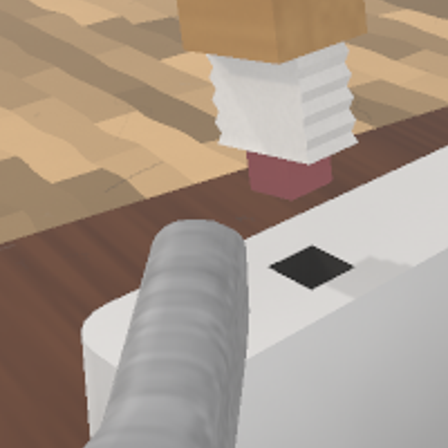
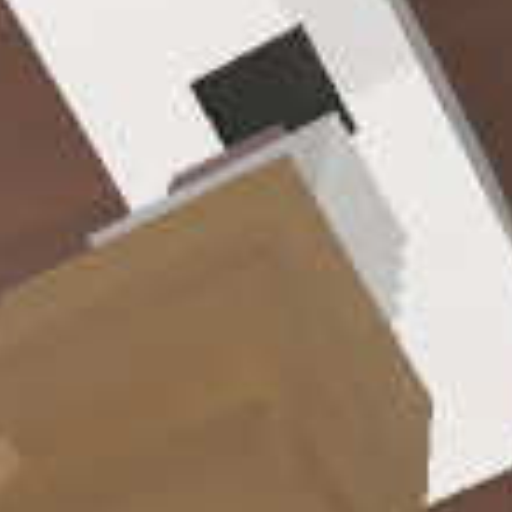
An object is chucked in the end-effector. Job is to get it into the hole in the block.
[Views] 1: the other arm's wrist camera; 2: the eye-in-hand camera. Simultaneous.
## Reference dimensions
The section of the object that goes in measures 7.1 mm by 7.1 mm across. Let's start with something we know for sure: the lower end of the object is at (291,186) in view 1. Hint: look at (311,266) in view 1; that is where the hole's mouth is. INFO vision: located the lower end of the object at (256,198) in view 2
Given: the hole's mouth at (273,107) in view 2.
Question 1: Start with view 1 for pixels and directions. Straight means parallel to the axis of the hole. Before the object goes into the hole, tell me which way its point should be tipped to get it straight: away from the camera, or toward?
Away

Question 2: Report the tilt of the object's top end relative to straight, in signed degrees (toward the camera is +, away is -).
-6°

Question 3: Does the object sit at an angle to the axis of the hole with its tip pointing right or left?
Right

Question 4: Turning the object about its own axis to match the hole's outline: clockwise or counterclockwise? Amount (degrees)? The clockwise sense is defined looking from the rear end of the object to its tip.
Clockwise, 1 degree

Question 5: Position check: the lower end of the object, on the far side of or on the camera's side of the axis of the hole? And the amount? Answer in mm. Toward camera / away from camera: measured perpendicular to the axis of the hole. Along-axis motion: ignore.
Far side, 0.5 mm

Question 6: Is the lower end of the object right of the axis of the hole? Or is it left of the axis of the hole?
Left

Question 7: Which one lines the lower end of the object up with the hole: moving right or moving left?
Right
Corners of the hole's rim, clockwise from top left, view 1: (267,266), (311,245), (355,266), (311,290)
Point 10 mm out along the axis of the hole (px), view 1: (311,195)
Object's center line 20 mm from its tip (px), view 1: (273,28)
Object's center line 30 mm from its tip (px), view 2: (181,466)
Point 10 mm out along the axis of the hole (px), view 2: (277,157)
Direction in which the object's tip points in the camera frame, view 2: [0.22, -0.50, 0.84]
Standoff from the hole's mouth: 11.0 mm
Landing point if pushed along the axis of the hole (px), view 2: (254,140)
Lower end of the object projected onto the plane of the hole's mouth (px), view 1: (292,264)

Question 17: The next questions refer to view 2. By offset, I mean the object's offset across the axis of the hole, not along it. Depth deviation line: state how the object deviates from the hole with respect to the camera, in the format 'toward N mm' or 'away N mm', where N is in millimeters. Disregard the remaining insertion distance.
away 2.1 mm

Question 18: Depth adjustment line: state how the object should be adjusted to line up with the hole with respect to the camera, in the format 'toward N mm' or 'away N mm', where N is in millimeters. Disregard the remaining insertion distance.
toward 2.1 mm
